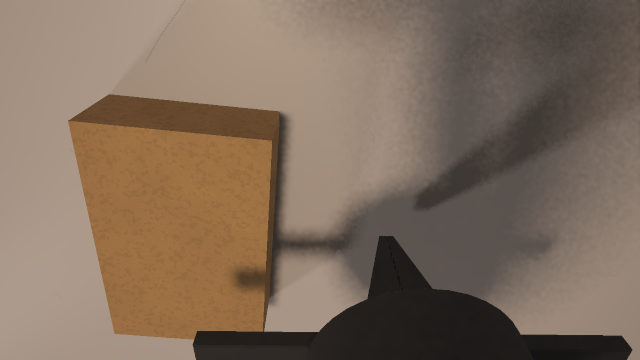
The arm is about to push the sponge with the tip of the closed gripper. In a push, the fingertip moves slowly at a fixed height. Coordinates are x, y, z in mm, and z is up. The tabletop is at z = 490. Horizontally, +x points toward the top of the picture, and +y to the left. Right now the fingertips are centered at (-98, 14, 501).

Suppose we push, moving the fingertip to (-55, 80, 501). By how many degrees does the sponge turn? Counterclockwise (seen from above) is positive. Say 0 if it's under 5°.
25

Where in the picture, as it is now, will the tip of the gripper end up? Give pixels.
(218, 152)

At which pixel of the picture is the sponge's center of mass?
(191, 229)

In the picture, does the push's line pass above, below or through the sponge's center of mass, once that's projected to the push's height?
Above it
